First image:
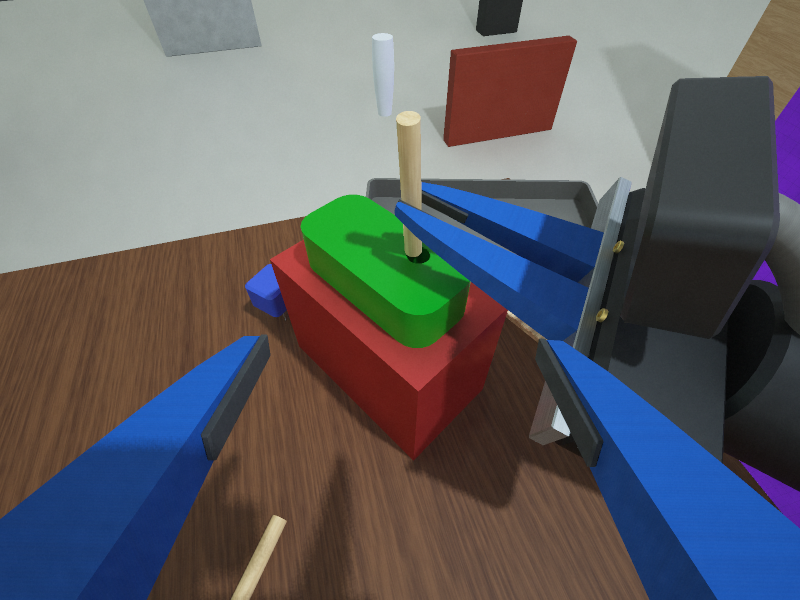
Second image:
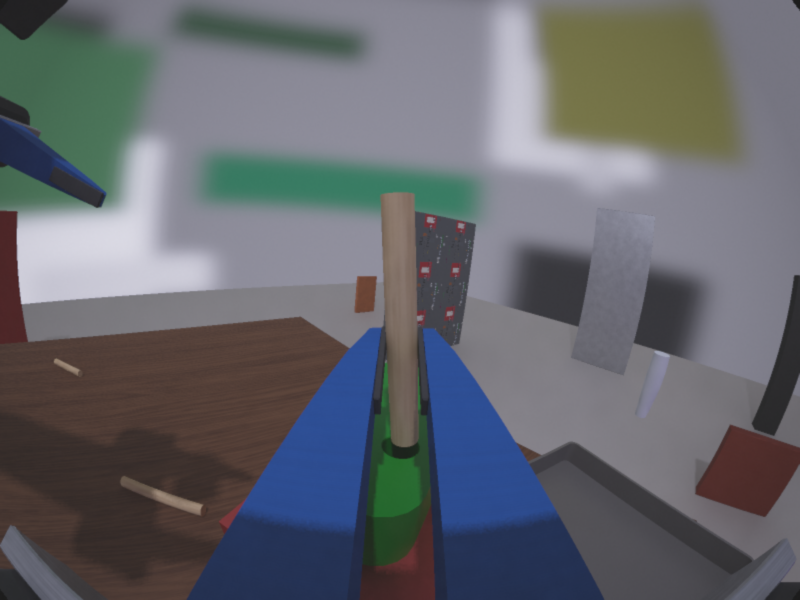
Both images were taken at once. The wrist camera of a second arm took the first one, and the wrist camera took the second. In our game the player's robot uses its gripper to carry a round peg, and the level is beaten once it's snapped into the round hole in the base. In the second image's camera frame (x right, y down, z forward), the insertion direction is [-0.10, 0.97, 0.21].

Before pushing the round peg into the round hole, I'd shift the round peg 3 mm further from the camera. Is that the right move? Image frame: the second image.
Not yet. That move goes the wrong way. Tilt the round peg's rear end 8 deg to the right, pivoting on its lower end. Move the round peg 3 mm nearer to the camera. Then push it straight in.
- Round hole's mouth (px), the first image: [418, 254]
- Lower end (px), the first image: [413, 250]
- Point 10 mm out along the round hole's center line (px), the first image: [419, 238]
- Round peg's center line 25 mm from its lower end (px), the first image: [411, 211]
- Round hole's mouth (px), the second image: [400, 446]
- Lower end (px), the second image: [404, 438]
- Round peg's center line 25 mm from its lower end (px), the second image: [402, 362]
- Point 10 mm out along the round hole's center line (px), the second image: [404, 418]
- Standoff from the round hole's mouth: 1 mm
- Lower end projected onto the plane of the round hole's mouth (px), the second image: [404, 440]
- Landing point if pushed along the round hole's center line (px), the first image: [413, 251]
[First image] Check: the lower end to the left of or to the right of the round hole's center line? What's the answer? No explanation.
Left
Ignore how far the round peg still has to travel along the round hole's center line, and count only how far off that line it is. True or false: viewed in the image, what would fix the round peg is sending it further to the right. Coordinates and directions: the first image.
True
